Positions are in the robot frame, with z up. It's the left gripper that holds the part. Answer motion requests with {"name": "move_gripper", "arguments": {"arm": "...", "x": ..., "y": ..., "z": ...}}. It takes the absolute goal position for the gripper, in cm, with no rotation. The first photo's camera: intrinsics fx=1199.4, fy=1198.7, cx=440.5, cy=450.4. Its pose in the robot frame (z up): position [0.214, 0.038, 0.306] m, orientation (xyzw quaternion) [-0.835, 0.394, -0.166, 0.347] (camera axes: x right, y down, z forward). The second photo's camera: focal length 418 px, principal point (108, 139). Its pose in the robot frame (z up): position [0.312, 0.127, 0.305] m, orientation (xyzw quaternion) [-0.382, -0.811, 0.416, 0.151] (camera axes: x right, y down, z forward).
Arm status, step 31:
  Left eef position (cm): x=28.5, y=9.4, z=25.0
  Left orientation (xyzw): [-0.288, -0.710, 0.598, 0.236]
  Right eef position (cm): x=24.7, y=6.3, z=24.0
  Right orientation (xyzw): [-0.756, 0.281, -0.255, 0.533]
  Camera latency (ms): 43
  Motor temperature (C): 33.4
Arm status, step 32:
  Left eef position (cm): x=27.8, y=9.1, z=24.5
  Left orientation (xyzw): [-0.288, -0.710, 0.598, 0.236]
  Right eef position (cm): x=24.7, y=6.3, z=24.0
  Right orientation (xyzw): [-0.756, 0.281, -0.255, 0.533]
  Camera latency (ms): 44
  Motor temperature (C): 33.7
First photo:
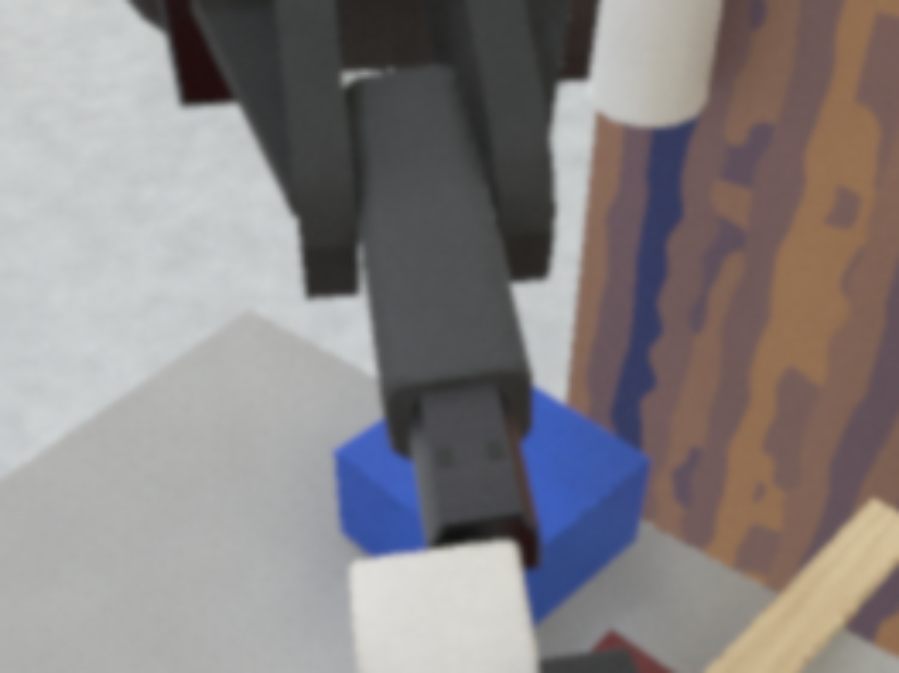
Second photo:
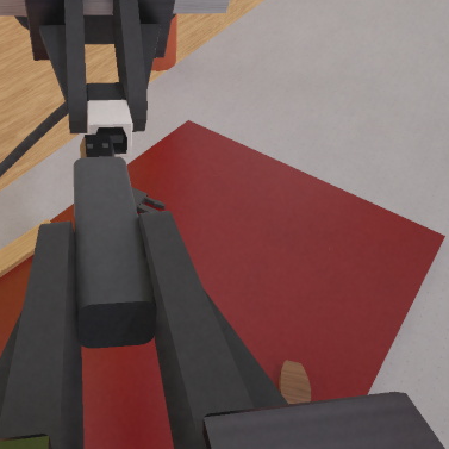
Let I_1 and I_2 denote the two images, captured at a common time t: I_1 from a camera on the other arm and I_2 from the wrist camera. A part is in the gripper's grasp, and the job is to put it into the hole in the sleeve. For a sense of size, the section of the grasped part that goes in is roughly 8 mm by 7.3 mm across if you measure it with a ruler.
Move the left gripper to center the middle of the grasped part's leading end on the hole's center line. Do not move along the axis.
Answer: {"name": "move_gripper", "arguments": {"arm": "left", "x": 27.5, "y": 9.4, "z": 24.5}}

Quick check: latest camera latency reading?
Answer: 44 ms
